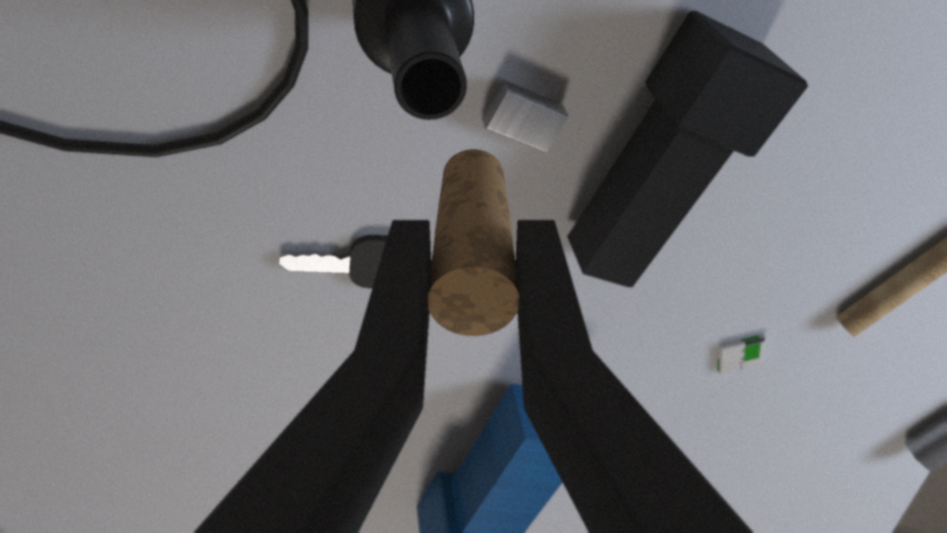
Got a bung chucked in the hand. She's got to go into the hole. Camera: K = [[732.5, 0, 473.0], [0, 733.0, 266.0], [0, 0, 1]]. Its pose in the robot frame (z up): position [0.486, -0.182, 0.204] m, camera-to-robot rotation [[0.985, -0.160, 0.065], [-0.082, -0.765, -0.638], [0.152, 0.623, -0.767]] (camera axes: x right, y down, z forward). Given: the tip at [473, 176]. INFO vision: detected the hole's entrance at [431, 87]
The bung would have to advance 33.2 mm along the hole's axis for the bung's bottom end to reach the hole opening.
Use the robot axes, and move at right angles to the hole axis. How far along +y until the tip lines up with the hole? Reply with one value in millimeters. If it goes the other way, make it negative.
+0.1
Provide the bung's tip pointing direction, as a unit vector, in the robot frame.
[0.15, -0.02, -0.99]
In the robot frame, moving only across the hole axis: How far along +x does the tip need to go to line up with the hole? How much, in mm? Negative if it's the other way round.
-3.2
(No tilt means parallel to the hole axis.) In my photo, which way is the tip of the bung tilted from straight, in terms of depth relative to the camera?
Away from the camera
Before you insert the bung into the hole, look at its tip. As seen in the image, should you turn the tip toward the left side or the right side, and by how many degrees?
The left side, 8 degrees
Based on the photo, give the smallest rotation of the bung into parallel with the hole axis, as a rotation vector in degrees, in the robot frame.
[1, 9, 0]
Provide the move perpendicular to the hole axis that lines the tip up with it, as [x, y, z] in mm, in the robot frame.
[-3.2, 0.1, 0.0]
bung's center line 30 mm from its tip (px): [473, 299]
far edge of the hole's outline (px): [438, 114]
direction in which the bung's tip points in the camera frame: [0.00, -0.62, 0.78]
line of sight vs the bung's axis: 32 degrees
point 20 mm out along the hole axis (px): [443, 138]
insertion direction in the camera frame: [-0.15, -0.62, 0.77]
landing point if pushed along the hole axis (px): [447, 85]
